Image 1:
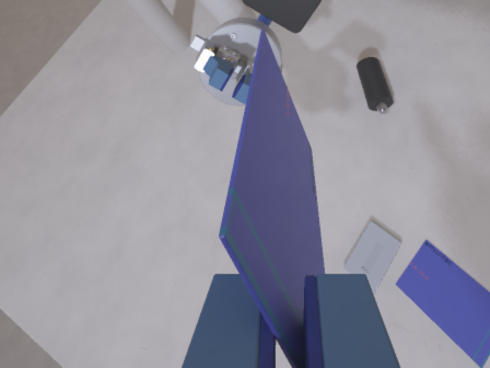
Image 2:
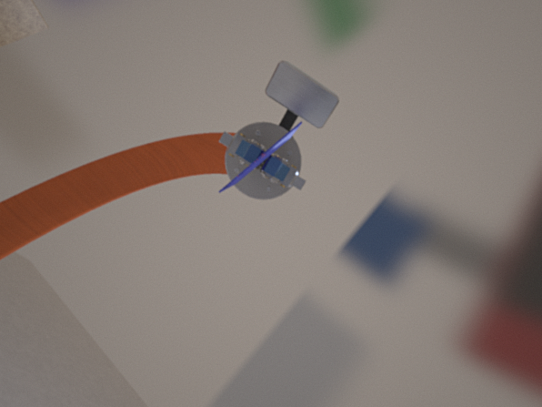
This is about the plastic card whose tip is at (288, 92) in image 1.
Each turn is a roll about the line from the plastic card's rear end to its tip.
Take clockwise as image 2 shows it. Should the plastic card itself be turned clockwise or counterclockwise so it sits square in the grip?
counterclockwise
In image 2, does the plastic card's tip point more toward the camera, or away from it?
toward
